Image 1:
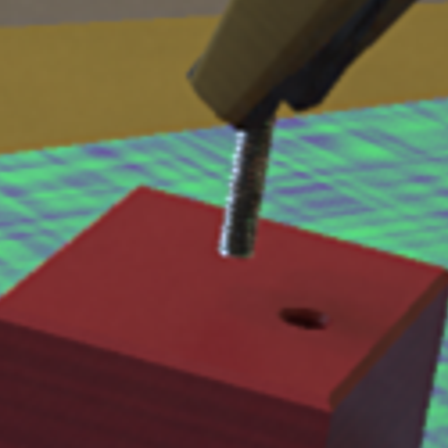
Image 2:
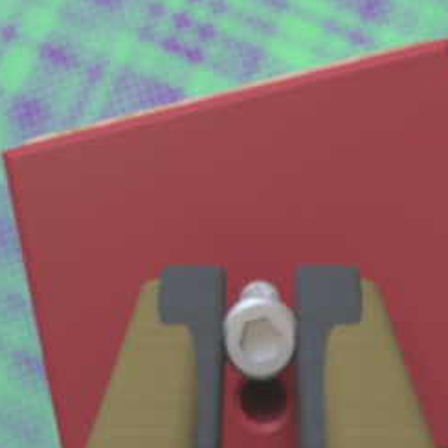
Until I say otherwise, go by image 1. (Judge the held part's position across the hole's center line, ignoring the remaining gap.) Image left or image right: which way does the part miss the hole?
Image left
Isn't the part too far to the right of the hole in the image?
No
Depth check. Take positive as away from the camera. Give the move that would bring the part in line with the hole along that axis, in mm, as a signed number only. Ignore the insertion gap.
-5
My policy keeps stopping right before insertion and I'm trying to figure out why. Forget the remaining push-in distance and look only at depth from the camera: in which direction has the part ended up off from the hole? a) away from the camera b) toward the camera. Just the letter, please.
a
